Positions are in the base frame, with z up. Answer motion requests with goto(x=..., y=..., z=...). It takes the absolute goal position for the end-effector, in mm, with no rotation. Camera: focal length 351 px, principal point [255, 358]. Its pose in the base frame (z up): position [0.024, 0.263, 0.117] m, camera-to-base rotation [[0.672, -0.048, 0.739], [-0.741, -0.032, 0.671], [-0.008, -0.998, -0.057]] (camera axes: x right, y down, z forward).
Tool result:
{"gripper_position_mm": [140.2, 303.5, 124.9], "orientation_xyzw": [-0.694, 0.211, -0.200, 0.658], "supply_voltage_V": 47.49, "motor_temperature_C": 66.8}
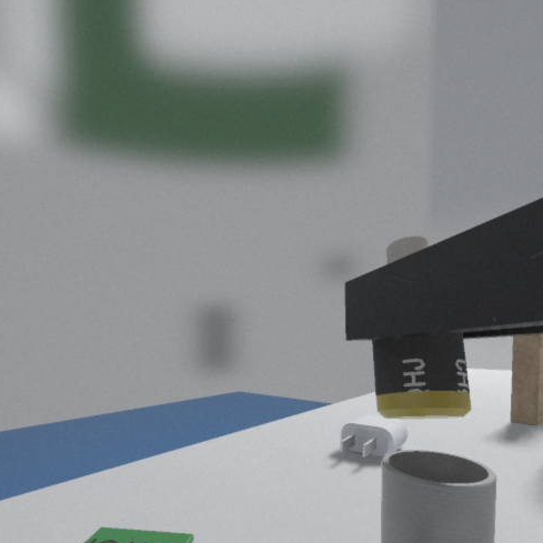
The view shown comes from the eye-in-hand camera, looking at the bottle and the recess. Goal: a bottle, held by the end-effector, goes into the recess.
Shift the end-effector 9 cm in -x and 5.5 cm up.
goto(x=50.2, y=303.5, z=179.9)

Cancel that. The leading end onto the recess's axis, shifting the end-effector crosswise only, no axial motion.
goto(x=142.1, y=300.3, z=124.9)

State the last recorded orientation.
[-0.694, 0.211, -0.200, 0.658]
